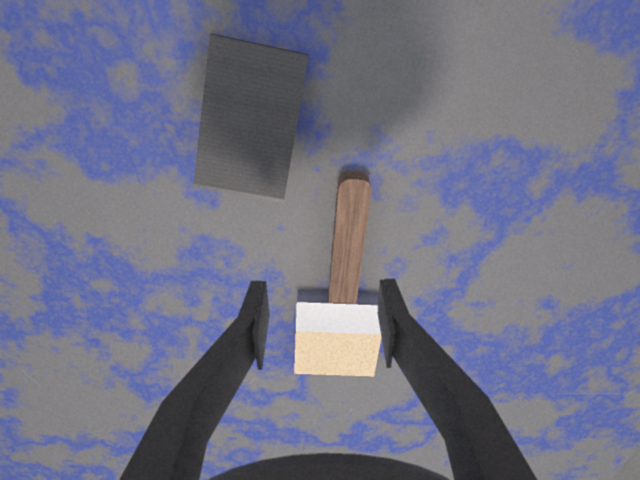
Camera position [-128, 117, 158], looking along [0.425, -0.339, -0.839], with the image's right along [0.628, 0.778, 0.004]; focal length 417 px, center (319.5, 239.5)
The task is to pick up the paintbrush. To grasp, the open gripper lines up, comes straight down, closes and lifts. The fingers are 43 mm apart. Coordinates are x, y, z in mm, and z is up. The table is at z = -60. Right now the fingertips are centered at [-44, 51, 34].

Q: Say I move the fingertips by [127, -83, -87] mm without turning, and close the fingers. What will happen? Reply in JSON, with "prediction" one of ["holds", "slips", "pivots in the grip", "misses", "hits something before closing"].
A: {"prediction": "hits something before closing"}

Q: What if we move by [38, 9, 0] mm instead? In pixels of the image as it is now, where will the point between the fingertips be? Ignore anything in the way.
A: [397, 340]

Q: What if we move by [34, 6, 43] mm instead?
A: [402, 435]

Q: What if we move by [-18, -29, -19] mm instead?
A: [243, 276]

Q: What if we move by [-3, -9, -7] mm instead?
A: [299, 292]

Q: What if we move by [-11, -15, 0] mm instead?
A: [276, 298]

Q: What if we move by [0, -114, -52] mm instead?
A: [170, 332]

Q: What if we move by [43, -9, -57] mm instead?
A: [357, 283]

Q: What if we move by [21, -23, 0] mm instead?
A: [312, 351]
